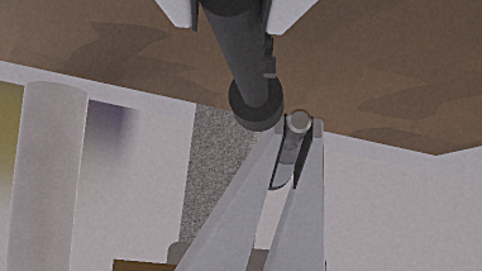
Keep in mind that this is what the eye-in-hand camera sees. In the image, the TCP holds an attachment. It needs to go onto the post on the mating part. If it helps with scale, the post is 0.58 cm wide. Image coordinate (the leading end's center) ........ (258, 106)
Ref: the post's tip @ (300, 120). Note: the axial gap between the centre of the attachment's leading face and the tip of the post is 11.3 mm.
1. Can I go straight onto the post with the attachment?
Not yet. Swing the attachment's rear end 6 deg to the right, pivoting on its leading end. Shift the attachment 10.6 mm to the right and 1.0 mm toward the bottom of the picture. Then slide it straight on.

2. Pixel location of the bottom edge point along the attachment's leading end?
(258, 132)

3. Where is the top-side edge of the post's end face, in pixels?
(300, 111)

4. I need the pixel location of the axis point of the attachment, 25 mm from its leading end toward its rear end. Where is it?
(251, 79)

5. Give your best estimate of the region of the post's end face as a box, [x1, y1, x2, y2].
[291, 111, 308, 129]

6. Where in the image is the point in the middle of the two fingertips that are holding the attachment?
(230, 10)

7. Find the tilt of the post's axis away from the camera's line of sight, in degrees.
12

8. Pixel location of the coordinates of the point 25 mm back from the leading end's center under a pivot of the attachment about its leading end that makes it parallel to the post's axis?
(265, 79)

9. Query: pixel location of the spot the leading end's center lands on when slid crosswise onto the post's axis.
(305, 110)

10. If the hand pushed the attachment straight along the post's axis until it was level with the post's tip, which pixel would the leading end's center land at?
(255, 116)
